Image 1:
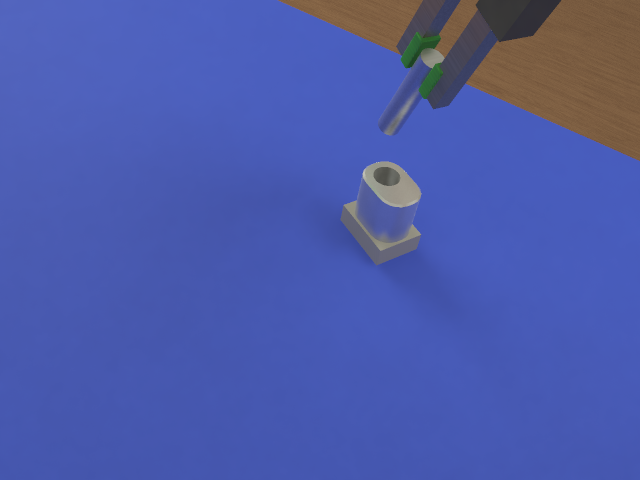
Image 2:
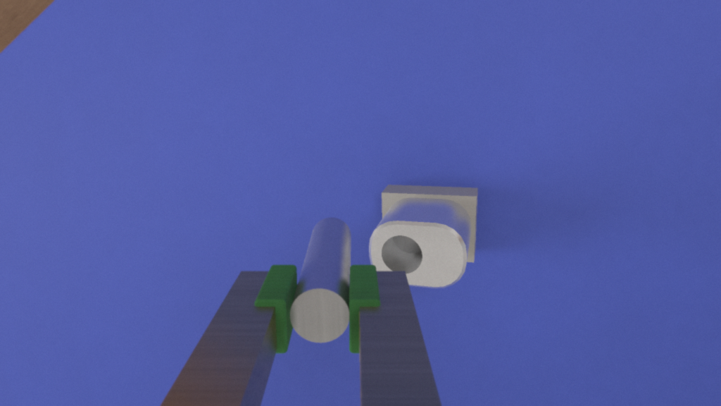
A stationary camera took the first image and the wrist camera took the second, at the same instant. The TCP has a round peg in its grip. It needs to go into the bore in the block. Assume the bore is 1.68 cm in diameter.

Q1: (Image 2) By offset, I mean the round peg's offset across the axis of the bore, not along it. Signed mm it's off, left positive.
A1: 24 mm

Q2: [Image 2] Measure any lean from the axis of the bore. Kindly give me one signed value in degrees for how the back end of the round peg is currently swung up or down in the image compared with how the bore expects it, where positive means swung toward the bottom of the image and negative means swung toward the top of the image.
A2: -4°

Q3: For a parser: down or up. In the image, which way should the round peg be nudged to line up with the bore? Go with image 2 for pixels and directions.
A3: down

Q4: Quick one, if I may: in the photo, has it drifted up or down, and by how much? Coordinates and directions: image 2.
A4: Up, 12 mm

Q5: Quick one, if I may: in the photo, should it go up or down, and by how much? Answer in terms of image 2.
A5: Down, 12 mm

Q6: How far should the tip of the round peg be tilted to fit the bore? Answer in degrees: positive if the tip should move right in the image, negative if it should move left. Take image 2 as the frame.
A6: +16°

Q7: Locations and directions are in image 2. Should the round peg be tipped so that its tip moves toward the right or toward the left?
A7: Its tip should move toward the right.
